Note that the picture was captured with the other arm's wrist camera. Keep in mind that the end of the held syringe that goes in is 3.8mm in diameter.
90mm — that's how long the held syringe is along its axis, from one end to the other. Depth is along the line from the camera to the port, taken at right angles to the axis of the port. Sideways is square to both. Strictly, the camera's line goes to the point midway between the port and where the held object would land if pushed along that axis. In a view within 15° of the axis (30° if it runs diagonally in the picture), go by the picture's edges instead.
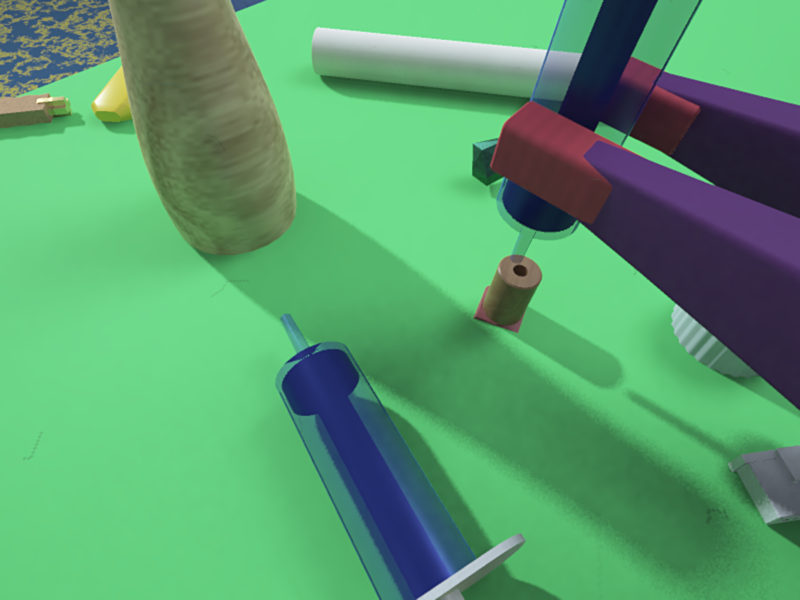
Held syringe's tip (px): (516, 259)
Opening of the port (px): (520, 270)
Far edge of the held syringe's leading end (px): (517, 255)
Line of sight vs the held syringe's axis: 44°
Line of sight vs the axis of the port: 43°
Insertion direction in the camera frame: [-0.10, 0.58, 0.81]
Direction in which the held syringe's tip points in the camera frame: [-0.10, 0.58, 0.81]
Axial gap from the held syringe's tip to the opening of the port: 5.5 mm
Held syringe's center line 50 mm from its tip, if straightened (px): (595, 79)
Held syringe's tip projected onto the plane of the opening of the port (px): (510, 272)
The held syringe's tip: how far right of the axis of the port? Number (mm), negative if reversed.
-2.3
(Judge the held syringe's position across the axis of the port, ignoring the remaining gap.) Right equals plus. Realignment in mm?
2.3 mm
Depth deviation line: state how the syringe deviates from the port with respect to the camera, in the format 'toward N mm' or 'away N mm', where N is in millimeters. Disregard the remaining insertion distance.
toward 2.0 mm
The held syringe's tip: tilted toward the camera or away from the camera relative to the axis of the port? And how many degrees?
0°
